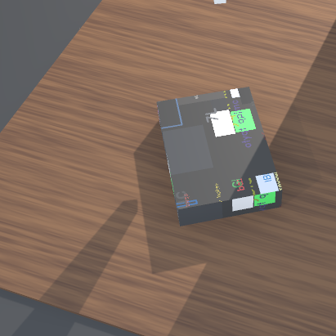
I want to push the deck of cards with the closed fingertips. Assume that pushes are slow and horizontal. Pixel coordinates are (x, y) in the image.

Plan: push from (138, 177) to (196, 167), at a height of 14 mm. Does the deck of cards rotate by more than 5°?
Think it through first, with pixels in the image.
In the image, it goes mostly right.
The center of mass is at (216, 152). Projected to the push's height, it's at (216, 147).
The push's line passes below the center of mass.
Pushing right, below the center of mass, turns it counterclockwise.
Answer: Yes.
